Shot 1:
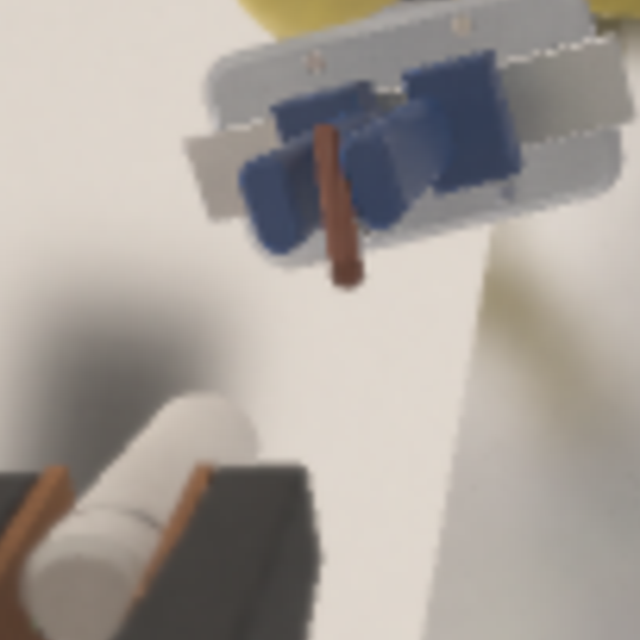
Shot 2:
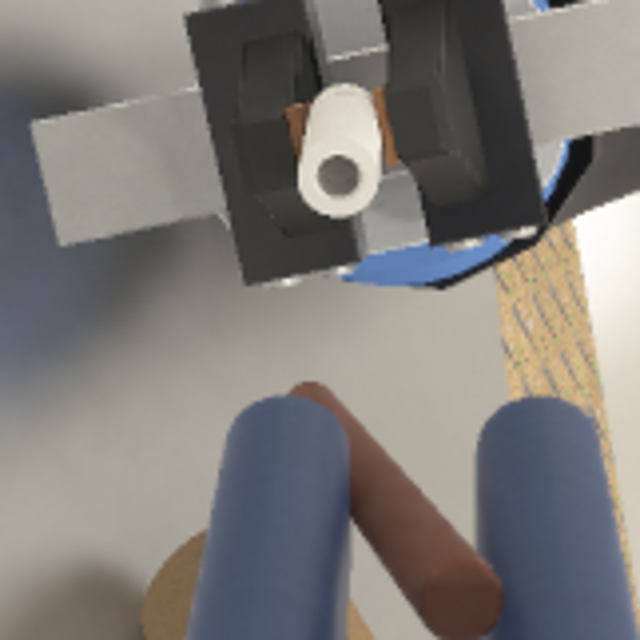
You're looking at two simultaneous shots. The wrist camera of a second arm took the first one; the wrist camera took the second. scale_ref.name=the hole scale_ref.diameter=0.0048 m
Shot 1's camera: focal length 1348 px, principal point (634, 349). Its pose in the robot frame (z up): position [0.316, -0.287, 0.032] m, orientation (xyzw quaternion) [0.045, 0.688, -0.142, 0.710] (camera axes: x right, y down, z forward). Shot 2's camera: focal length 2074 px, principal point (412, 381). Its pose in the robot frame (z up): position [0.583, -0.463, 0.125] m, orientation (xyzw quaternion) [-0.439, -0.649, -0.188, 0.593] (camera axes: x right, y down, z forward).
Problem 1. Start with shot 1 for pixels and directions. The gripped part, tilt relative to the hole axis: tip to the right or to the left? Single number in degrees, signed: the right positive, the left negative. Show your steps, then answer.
Tip at (348, 275)
50 mm back along its center line: (329, 158)
If it were straight, that would be at (399, 202)
The difference has a component of 66.0 px to the left
At about 6.12 px/mm, that's 66.0 / 6.12 = 10.8 mm
Its rear end leans asin(10.8 / 50) = 12° that way, so its tip points to the right
So: 12
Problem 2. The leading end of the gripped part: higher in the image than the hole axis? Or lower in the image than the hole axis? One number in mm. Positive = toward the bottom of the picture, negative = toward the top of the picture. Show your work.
Tip at (348, 275), hole at (205, 443)
Gap along the axis ≈ 65.4 mm
Pushed straight in, it lands at (214, 463)
Its miss has a component of 20.6 px toward the bottom of the picture
Scale that way ≈ 11.03 px/mm
Offset = 20.6 / 11.03 = 1.9 mm
So: 1.9
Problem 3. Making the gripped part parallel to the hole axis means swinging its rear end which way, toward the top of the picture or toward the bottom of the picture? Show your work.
Tip at (348, 275)
50 mm back along its center line: (329, 158)
If it were straight, that would be at (399, 202)
The difference has a component of 46.9 px toward the top of the picture
At about 5.99 px/mm, that's 46.9 / 5.99 = 7.8 mm
Its rear end leans asin(7.8 / 50) = 9° that way, so its tip points toward the bottom of the picture
So: down
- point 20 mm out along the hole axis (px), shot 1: (261, 369)
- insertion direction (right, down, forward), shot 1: [0.03, 0.30, -0.95]
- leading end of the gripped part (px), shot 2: (309, 408)
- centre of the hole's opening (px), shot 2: (338, 177)
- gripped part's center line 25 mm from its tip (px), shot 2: (354, 465)
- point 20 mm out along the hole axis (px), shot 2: (331, 228)
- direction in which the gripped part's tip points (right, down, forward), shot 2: [-0.17, -0.15, 0.97]
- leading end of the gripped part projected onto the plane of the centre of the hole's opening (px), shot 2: (337, 194)
